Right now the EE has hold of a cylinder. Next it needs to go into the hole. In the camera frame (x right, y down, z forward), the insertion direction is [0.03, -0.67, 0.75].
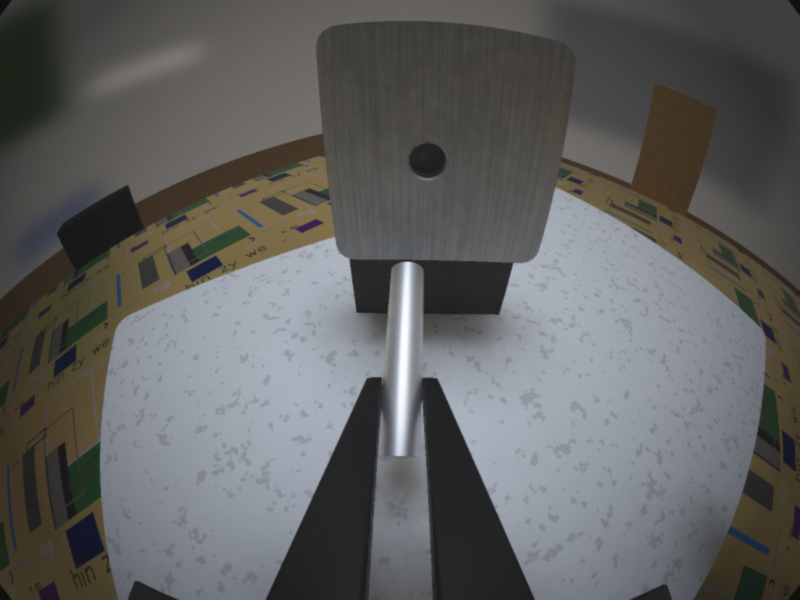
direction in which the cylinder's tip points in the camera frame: [0.05, -0.85, 0.52]
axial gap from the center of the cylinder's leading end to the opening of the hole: 15.0 mm
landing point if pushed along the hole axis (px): (407, 250)

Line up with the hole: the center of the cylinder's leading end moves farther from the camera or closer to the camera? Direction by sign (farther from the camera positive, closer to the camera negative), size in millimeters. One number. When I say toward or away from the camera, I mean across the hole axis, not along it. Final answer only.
-37.5

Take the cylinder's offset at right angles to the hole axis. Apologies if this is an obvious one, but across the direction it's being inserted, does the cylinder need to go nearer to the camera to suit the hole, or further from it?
nearer
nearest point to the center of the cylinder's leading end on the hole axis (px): (430, 174)
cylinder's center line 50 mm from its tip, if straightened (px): (405, 388)
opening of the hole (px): (427, 161)
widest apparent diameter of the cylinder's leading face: 32 px
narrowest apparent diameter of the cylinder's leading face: 19 px
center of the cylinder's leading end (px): (407, 271)

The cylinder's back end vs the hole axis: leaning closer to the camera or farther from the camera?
farther

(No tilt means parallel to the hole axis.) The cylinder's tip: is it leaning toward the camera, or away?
toward

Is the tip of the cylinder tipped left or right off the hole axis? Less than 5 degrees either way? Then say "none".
none

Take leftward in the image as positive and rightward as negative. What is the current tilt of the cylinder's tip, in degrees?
-2°
